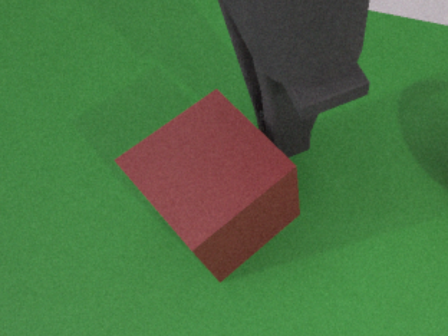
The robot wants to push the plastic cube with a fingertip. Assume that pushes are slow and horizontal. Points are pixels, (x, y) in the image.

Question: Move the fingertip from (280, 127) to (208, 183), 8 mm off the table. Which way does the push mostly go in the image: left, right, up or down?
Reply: left

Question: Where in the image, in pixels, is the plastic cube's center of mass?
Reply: (218, 190)

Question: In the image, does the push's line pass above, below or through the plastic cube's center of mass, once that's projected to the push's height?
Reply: Above it

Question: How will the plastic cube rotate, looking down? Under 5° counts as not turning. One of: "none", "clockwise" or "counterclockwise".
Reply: counterclockwise
